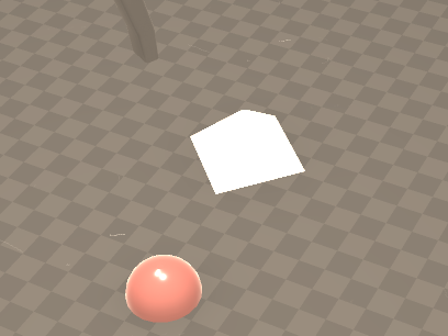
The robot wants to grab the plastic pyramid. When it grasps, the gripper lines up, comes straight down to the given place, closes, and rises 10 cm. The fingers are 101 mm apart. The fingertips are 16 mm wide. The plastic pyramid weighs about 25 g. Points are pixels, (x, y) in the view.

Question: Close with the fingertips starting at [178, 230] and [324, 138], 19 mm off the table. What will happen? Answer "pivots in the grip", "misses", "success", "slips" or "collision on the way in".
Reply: misses
